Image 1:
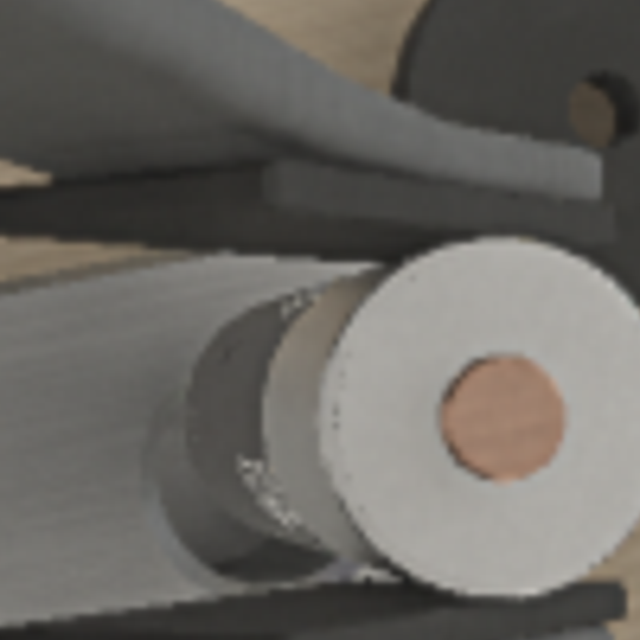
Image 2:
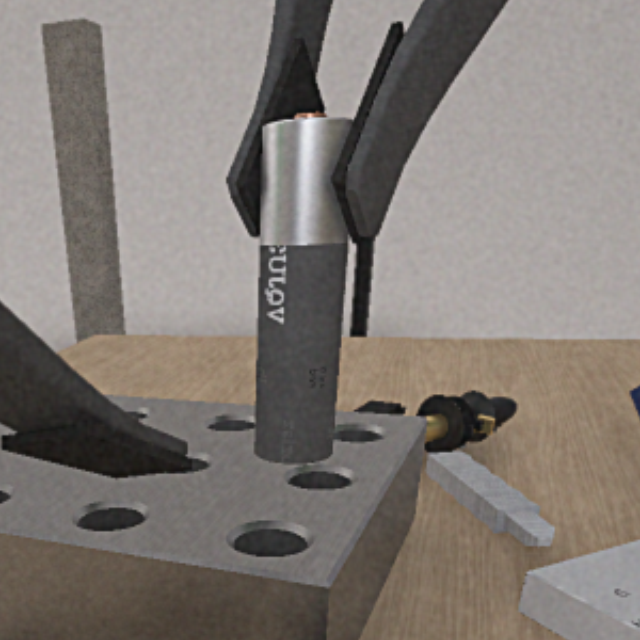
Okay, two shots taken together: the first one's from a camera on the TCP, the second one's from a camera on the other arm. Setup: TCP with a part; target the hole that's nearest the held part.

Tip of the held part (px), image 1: (302, 417)
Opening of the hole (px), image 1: (270, 475)
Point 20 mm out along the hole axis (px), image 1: (318, 480)
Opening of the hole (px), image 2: (269, 537)
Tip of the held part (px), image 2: (292, 453)
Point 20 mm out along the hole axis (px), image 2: (271, 461)
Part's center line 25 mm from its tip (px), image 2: (298, 341)
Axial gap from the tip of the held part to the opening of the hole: 22.2 mm
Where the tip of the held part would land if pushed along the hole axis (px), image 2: (289, 539)
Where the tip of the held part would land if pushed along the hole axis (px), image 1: (251, 418)
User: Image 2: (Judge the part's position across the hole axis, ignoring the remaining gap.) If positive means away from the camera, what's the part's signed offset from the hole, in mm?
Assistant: -0.8 mm
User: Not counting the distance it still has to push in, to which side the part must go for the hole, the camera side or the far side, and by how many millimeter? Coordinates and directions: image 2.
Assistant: To the far side, 0.8 mm.
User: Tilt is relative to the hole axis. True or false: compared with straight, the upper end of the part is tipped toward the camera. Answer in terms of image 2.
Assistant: False
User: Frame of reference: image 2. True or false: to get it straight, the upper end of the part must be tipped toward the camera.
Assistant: True
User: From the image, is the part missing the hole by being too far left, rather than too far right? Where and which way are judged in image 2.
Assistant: No
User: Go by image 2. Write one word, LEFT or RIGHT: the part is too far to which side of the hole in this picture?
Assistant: RIGHT
